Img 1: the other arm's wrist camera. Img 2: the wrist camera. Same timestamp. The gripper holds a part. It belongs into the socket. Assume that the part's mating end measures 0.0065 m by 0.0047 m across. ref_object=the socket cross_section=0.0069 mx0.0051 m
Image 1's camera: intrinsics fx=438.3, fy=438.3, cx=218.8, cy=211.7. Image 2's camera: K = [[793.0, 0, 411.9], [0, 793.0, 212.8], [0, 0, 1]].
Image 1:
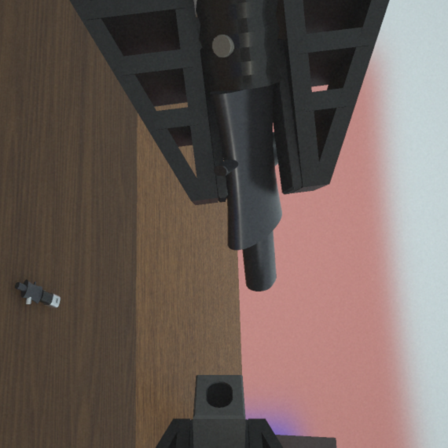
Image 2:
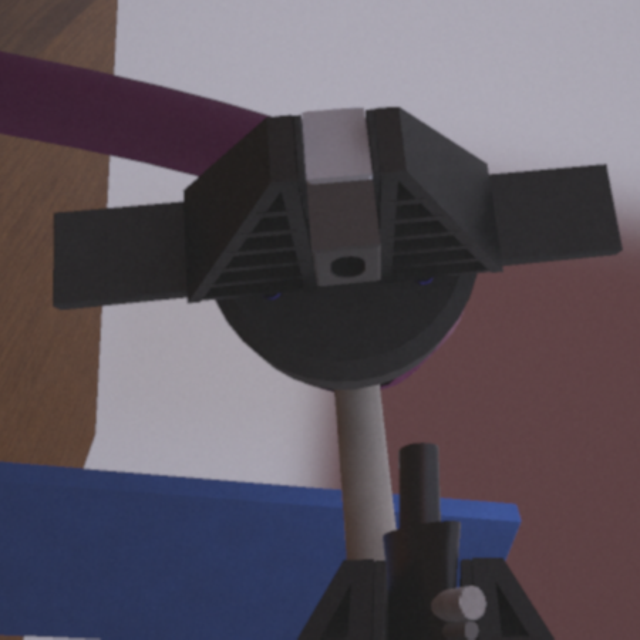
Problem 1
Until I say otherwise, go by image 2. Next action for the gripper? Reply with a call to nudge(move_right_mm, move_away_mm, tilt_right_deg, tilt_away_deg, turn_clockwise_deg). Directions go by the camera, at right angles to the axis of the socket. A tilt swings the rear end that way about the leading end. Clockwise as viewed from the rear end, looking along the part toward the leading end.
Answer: nudge(-7.3, -3.2, 6, -1, -26)
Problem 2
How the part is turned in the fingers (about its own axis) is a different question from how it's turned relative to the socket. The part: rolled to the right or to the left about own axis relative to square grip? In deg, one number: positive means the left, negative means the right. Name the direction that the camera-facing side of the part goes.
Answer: -29.0
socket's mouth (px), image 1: (219, 394)
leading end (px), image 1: (261, 281)
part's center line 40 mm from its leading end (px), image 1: (239, 37)
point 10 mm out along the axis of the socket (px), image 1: (219, 353)
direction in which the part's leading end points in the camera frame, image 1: [0.11, 0.92, 0.37]
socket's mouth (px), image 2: (347, 267)
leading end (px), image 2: (418, 447)
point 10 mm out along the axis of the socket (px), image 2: (353, 328)
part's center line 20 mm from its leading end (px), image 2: (421, 607)
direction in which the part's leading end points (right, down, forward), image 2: [-0.01, -0.87, 0.49]
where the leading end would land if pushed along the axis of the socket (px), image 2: (395, 271)
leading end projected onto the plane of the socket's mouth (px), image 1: (256, 405)
